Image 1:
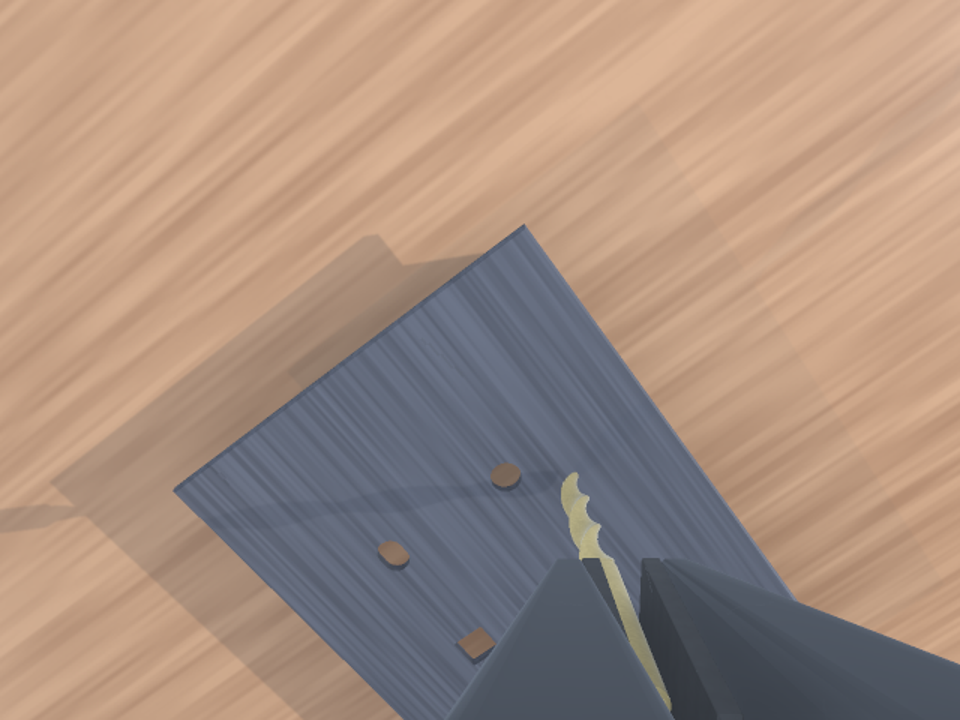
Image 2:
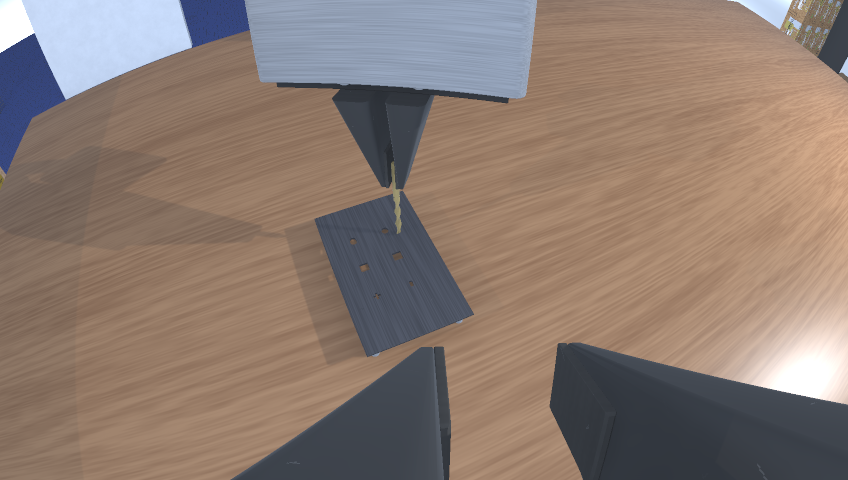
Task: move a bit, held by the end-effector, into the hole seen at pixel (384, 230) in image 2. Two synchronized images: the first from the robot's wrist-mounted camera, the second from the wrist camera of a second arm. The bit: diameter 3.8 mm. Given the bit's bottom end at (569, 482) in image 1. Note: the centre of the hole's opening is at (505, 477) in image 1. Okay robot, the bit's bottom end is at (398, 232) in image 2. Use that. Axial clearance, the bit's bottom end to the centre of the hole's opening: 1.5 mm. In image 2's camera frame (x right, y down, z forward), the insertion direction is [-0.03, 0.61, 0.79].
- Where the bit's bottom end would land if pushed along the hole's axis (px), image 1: (567, 478)
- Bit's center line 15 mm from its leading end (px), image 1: (583, 524)
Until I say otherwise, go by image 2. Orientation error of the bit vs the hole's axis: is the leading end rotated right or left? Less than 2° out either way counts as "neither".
neither
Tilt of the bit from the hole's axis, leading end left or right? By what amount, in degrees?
Right, 0.9°
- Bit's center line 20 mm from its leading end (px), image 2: (397, 206)
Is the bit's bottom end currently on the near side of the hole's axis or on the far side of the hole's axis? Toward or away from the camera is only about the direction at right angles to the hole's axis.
Near side
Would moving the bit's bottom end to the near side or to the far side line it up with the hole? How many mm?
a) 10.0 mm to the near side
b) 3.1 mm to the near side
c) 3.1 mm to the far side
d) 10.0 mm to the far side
c
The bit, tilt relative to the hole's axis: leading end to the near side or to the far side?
Near side
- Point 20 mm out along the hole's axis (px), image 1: (521, 553)
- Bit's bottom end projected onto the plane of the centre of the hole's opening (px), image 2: (398, 233)
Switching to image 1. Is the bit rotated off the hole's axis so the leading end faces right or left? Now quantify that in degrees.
Right, 1.2°
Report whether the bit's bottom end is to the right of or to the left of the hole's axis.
Right
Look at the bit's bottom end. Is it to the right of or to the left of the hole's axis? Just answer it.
Right
